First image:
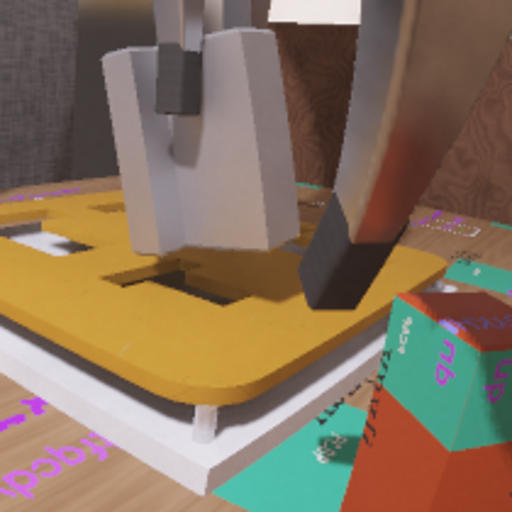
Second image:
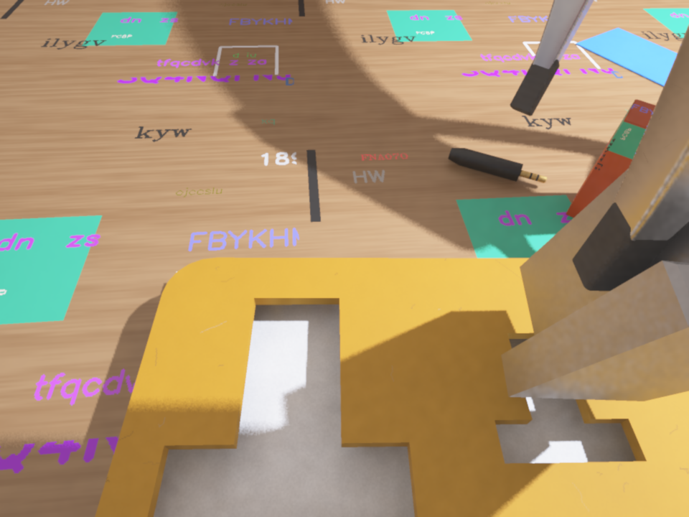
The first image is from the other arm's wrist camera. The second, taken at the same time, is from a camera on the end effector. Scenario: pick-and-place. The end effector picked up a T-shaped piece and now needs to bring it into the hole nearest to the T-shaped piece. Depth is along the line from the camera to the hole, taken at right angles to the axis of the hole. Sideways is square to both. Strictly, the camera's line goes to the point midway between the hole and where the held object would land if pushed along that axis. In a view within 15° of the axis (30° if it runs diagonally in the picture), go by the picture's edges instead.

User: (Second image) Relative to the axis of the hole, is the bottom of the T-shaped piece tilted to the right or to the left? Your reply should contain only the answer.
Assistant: Left

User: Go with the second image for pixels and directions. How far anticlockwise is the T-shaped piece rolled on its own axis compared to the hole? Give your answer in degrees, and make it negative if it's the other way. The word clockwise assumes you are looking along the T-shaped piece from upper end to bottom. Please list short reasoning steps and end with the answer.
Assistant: Across its bottom, its midline runs from (543, 273) to (573, 395)
Matched to the hole, that would run from (543, 273) to (574, 395)
So it's rolled about 1° clockwise
Final answer: -1

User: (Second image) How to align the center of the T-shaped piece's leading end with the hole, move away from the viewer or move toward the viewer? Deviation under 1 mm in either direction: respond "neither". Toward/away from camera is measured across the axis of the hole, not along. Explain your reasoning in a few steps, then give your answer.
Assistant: The second image: bottom at (557, 330), hole at (552, 391)
The first image: bottom at (227, 242), hole at (188, 282)
Let g be the gap along the axis, d the offset away from the second image's camera, and s the offset to the right in the second image
s ≈ -10.9 mm
In the second image it looks 14.7 mm out along the axis: 0.55 g + 0.83 d + 0.05 s = 14.7
In the first image it looks 13.2 mm out along the axis: 0.95 g - 0.3 d = 13.2
Solving: g = 16.3 mm, d = 7.6 mm
Final answer: Toward

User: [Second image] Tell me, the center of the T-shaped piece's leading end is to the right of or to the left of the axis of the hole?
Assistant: Left
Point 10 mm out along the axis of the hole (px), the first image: (190, 253)
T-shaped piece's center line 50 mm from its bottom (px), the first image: (205, 78)
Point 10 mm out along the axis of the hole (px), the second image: (566, 379)
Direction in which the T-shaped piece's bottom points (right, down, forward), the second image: [-0.14, 0.47, 0.87]
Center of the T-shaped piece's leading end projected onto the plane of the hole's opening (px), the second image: (537, 353)
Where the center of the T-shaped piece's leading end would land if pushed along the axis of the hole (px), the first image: (222, 293)
